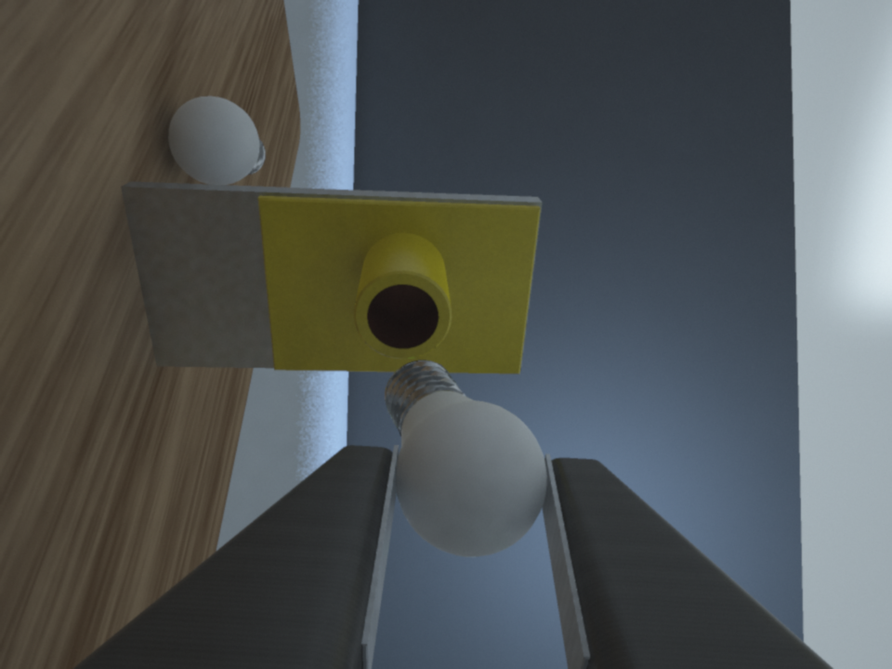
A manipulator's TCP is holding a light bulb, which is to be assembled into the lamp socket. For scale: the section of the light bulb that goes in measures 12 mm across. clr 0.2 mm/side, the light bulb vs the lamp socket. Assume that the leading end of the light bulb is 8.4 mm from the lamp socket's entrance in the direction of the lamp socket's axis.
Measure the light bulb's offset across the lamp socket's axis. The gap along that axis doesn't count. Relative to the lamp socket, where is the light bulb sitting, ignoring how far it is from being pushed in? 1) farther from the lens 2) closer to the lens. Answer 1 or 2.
1
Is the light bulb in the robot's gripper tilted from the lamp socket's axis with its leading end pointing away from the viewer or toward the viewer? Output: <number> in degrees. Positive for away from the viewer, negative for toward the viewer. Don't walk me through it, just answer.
+4
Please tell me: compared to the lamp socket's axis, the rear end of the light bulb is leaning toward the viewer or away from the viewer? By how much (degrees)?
4° toward
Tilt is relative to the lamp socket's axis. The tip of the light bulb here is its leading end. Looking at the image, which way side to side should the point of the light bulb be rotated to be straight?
Right
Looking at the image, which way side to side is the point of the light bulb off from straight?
Left
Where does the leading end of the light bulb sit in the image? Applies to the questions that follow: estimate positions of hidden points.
(417, 390)
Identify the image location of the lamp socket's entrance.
(403, 317)
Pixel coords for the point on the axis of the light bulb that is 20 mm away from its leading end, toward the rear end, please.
(458, 456)
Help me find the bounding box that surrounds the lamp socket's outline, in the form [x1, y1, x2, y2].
[367, 284, 438, 348]
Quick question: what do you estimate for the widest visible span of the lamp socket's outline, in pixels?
72
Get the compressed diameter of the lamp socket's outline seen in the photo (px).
64
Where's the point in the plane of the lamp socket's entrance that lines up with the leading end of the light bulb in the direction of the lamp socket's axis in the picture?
(417, 365)
